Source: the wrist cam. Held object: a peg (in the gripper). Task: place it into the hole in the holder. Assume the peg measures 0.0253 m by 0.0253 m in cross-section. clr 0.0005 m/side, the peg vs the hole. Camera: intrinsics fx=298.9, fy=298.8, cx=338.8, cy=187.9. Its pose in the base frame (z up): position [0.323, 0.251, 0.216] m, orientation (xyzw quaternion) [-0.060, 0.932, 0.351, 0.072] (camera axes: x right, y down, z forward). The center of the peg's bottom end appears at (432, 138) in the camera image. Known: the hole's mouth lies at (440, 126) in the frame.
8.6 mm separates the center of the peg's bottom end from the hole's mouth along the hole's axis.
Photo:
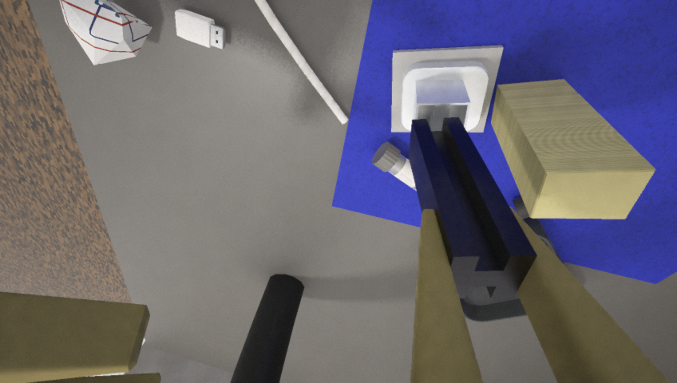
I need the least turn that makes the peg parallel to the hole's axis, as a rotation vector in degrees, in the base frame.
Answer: [-1, 8, 0]
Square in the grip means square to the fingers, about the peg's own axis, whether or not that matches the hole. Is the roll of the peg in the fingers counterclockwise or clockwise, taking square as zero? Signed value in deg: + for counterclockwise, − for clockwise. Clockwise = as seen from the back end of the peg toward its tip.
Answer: 0
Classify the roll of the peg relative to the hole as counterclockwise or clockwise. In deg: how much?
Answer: Clockwise, 1°
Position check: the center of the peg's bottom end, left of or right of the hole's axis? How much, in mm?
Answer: Left, 5 mm
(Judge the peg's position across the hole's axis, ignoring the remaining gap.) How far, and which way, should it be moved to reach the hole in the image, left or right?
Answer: 5 mm right
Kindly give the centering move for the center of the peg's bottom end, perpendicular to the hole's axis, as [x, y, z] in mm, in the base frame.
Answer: [-4.0, -3.7, 0.0]
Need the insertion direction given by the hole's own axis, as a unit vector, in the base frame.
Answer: [0.00, 0.00, -1.00]
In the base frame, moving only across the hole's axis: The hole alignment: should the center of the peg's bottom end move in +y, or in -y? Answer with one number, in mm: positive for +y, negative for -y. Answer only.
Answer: -4
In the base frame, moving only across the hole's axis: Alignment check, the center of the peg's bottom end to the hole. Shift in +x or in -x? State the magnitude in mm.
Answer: -x, 4 mm
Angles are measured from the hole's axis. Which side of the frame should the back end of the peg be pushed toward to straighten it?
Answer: Left
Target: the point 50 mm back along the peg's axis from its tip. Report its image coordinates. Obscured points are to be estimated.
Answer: (454, 195)
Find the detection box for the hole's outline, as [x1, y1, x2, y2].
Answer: [415, 105, 467, 145]
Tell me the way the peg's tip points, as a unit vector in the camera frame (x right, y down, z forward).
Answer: [0.04, -0.65, 0.76]
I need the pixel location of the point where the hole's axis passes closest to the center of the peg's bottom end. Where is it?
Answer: (441, 133)
